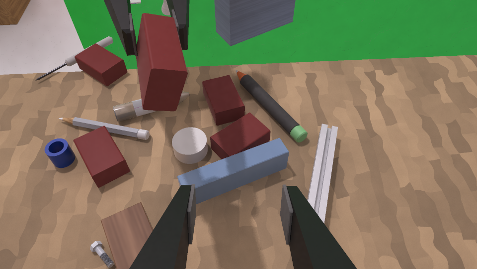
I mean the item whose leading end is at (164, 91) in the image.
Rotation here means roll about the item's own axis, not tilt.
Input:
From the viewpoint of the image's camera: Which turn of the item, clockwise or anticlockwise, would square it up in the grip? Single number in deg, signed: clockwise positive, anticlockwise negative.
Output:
-16
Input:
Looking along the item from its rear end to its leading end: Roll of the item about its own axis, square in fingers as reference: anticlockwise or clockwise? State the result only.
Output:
anticlockwise
